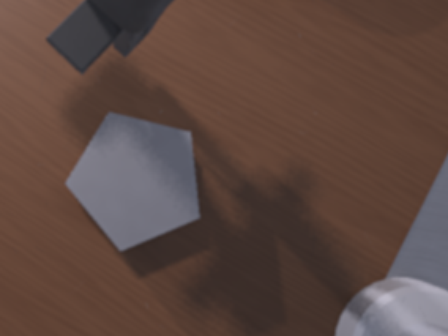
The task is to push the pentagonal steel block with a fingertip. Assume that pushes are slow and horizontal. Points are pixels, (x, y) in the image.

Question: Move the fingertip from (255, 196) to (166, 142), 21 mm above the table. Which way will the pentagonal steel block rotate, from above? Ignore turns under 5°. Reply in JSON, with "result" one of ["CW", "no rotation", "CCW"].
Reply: {"result": "CCW"}
